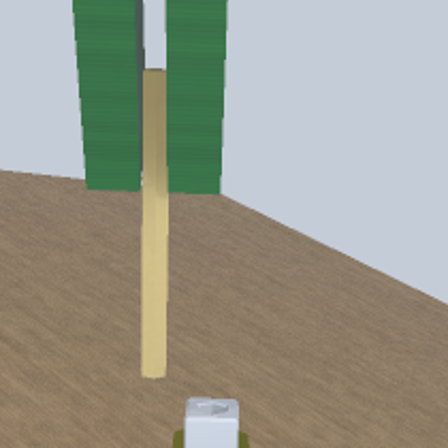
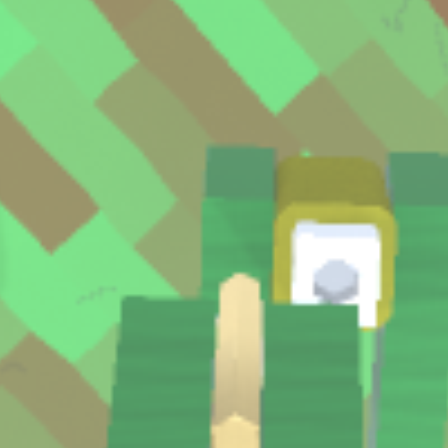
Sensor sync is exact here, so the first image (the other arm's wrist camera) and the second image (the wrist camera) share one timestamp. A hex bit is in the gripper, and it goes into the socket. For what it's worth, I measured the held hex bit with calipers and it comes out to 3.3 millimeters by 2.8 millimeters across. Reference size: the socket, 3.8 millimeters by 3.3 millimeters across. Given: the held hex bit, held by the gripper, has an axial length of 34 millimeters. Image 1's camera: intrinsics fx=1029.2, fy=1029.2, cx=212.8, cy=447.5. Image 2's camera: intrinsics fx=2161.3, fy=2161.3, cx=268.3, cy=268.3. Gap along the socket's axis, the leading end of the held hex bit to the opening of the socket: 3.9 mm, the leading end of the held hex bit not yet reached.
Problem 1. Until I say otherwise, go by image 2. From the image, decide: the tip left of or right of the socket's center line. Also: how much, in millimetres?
7.1 mm left
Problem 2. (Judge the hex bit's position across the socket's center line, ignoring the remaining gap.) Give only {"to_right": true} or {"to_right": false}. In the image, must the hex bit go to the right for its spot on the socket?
{"to_right": true}
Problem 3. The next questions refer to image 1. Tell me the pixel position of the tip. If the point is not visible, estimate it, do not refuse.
(153, 375)
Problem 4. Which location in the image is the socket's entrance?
(212, 407)
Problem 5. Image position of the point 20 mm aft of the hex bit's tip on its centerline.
(155, 204)
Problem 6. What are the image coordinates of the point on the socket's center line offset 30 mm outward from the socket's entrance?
(221, 149)
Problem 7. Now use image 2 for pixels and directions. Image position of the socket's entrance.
(336, 283)
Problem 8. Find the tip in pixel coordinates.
(241, 293)
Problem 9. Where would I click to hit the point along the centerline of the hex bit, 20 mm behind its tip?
(238, 372)
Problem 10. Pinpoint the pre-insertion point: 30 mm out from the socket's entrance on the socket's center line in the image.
(352, 405)
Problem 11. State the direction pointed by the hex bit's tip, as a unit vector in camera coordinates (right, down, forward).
[0.00, -0.24, 0.97]
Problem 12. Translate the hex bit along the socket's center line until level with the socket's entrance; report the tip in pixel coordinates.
(241, 279)
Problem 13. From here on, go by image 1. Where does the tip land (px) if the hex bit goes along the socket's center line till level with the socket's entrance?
(153, 405)
